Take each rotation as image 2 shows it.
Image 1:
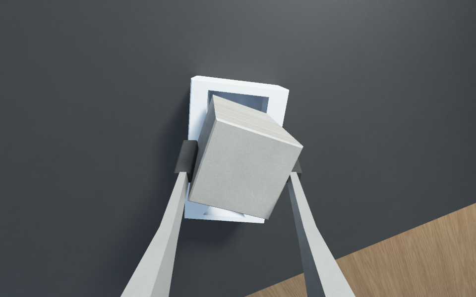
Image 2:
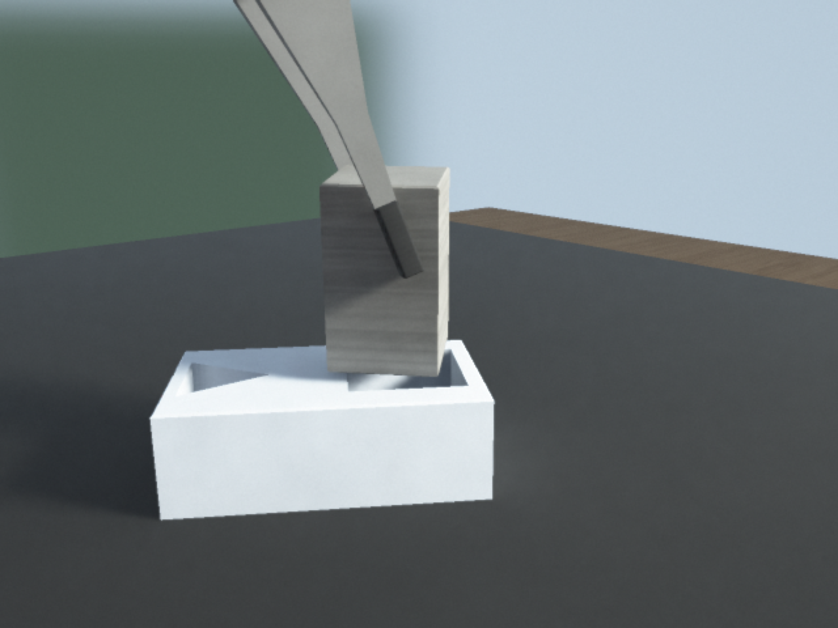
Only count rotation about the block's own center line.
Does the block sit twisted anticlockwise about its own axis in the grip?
no
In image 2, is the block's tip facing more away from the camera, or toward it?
away
